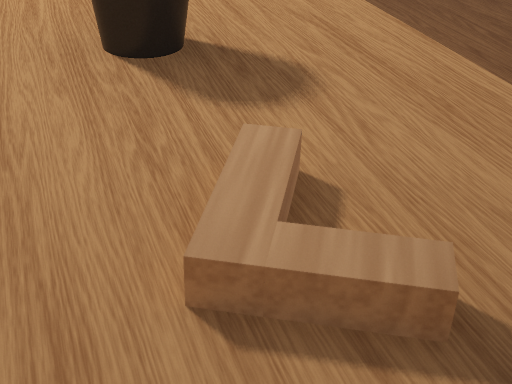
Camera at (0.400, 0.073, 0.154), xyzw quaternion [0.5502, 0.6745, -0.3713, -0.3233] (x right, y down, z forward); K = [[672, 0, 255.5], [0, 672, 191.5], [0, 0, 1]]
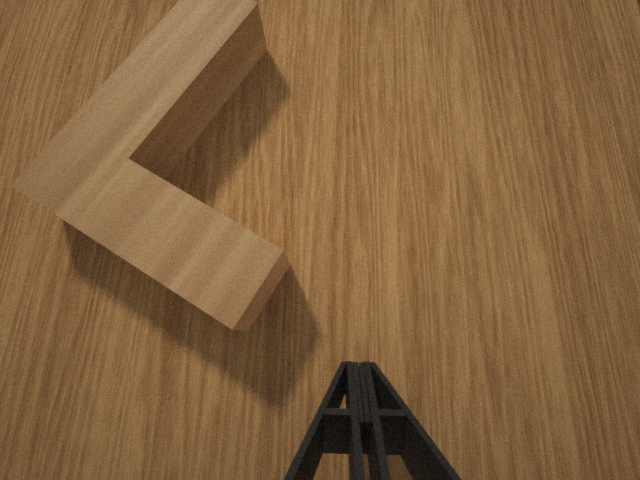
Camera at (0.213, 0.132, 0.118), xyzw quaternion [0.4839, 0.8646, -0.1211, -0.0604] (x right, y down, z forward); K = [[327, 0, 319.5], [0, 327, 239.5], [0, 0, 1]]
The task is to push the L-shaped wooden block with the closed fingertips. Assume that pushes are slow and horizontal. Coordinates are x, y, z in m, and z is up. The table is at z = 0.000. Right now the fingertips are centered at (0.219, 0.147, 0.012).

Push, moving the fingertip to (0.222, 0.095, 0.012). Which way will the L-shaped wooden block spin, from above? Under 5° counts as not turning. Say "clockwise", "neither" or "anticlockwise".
clockwise

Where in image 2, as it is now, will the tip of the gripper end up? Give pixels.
(212, 293)

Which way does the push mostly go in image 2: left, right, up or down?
left

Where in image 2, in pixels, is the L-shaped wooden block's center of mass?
(169, 153)
